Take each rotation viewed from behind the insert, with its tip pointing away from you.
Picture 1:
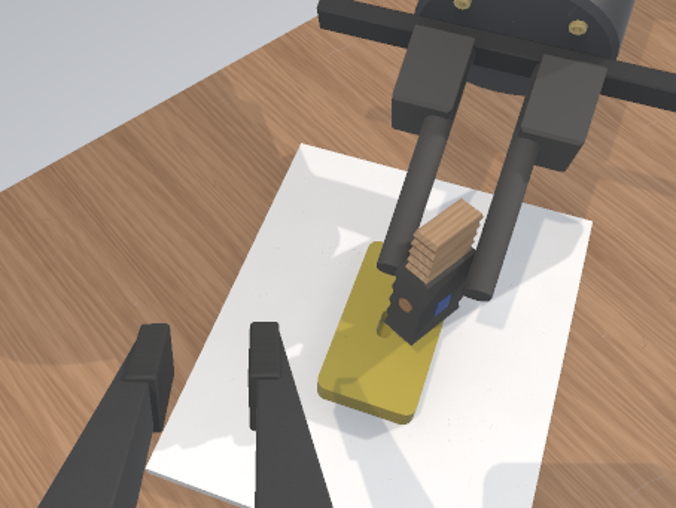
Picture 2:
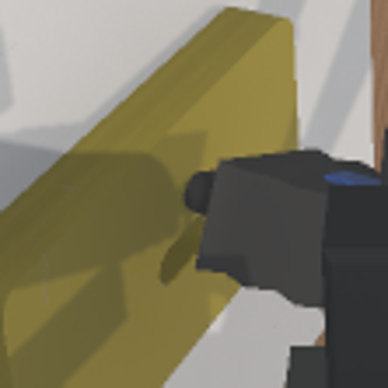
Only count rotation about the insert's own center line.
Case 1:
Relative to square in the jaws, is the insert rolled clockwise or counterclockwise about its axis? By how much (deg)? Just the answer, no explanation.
Clockwise, 29 degrees
